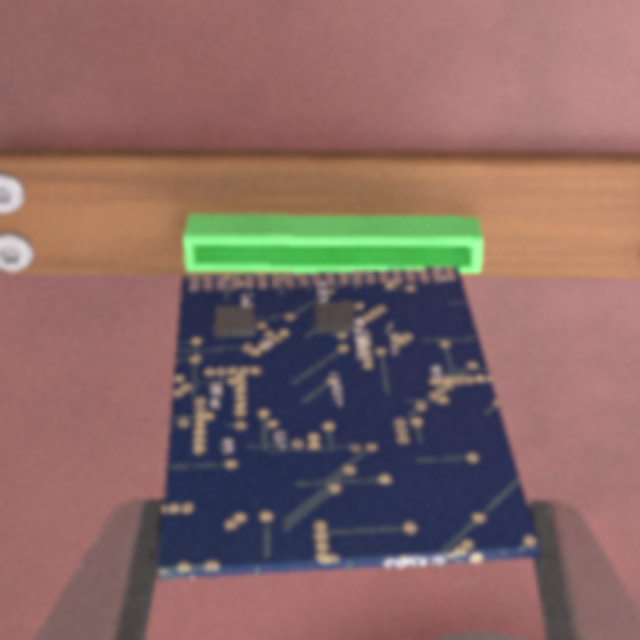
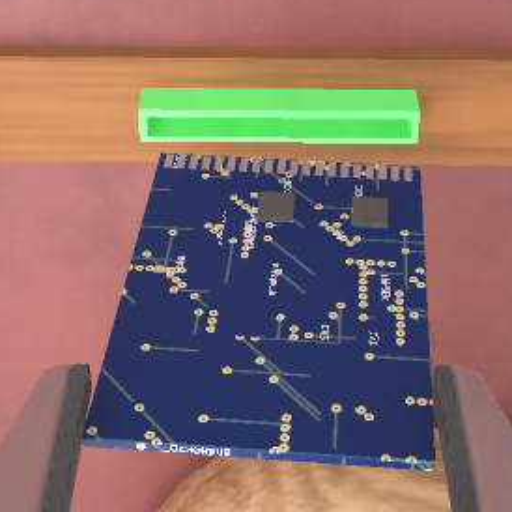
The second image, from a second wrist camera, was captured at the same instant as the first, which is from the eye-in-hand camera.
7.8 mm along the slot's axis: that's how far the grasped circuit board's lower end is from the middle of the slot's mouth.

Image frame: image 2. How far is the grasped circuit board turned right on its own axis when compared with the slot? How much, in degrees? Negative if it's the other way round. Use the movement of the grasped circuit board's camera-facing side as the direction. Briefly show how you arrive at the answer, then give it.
Across its leading end, its midline runs from [162, 155] to [418, 170]
Matched to the slot, that would run from [162, 155] to [418, 170]
So it's rolled about 0°
Answer: 0
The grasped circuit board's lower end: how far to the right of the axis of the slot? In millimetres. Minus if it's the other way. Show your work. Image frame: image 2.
Leading end at [289, 163], slot at [279, 128]
Gap along the axis ≈ 7.8 mm
Pushed straight in, it lands at [289, 135]
Its miss has a component of 9.9 px right
Scale that way ≈ 6.02 px/mm
Offset = 9.9 / 6.02 = 1.6 mm
Answer: 1.6
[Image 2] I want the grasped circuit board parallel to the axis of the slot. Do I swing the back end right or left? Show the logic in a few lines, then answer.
Leading end at [289, 163]
50 mm back along its center line: [262, 404]
If it were straight, that would be at [295, 406]
The difference has a component of 33.1 px left
At about 8.12 px/mm, that's 33.1 / 8.12 = 4.1 mm
Its back end leans asin(4.1 / 50) = 5° that way, so its leading end points right
Answer: Right
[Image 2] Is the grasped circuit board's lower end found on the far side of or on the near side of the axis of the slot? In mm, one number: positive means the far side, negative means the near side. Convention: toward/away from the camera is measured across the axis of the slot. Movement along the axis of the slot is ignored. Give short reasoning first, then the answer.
Image 2: leading end at [289, 163], slot at [279, 128]
Image 1: leading end at [321, 274], slot at [333, 255]
Let g be the gap along the axis, d the offset away from image 2's camera, and s the offset to the right in image 2
s ≈ 1.7 mm
In image 2 it looks 5.6 mm out along the axis: 0.57 g + 0.82 d - 0.01 s = 5.6
In image 1 it looks 2.9 mm out along the axis: 0.53 g - 0.85 d + 0.05 s = 2.9
Solving: g = 7.7 mm, d = 1.5 mm
Answer: 1.5
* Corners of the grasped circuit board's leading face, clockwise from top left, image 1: [182, 275], [457, 265], [456, 274], [183, 284]
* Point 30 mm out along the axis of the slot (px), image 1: [329, 373]
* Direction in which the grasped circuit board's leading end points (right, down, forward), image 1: [-0.09, -0.48, 0.87]
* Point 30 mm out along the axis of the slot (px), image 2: [280, 247]
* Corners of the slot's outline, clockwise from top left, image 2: [145, 117], [412, 119], [410, 138], [146, 136]
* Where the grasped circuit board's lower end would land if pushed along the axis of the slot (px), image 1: [322, 247]
